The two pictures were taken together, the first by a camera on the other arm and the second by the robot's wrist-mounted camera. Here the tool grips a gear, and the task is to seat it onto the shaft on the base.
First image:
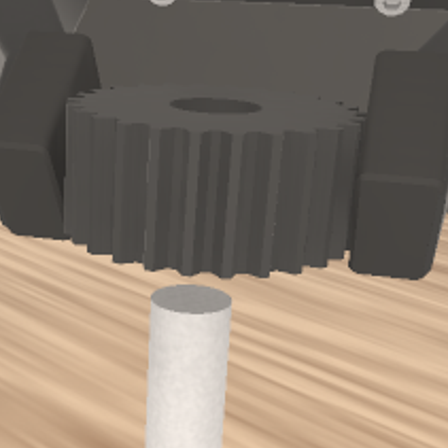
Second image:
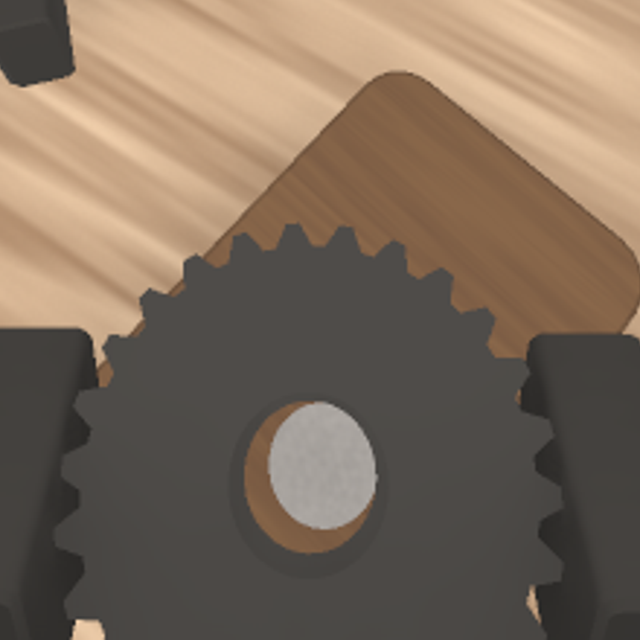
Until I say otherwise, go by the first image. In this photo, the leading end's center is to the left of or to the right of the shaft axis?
right

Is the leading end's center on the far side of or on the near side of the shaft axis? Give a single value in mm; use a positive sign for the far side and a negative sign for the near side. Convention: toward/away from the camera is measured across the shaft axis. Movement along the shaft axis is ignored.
+0.4

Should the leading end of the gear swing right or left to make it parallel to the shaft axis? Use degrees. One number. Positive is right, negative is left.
+1

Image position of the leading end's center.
(206, 231)

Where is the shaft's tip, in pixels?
(191, 298)

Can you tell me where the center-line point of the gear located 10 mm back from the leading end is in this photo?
(212, 146)

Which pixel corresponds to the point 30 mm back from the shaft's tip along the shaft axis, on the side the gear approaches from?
(205, 42)

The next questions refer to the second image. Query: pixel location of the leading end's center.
(310, 474)

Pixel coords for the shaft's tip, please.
(323, 463)

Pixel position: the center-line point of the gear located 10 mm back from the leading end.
(309, 478)

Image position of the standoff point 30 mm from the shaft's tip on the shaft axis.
(331, 468)

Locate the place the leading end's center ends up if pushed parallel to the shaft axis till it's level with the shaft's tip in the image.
(310, 472)

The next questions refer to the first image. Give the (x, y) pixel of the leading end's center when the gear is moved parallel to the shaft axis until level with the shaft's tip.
(202, 297)

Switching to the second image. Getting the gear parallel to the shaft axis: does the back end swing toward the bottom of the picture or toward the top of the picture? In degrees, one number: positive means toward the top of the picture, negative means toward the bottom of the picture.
+1
